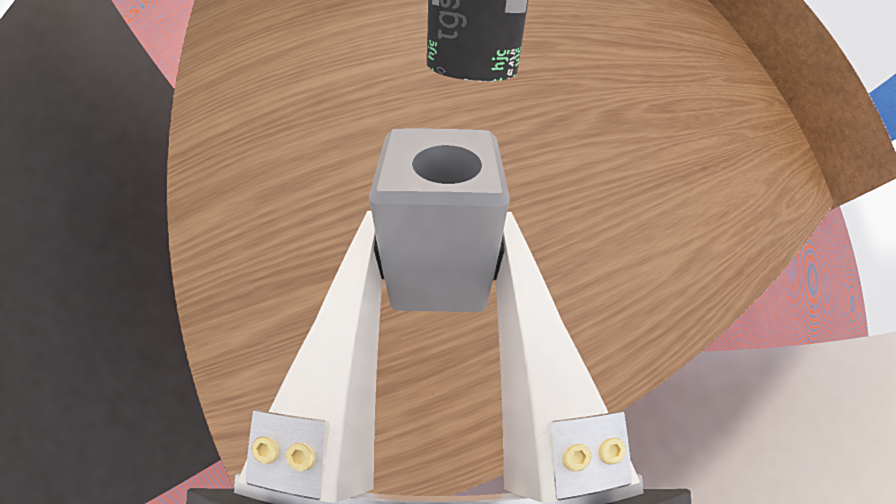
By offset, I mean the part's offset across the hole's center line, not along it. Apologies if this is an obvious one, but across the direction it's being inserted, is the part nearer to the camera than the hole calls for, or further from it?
nearer

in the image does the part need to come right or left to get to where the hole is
left
